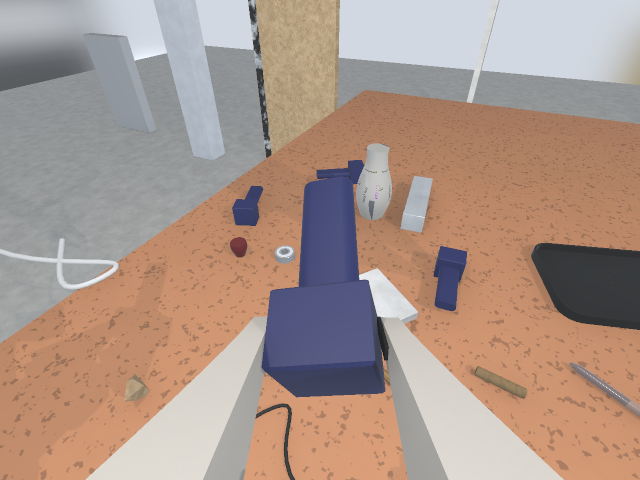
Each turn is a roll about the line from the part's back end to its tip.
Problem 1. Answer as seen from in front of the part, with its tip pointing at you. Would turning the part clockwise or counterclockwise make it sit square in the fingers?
Counterclockwise
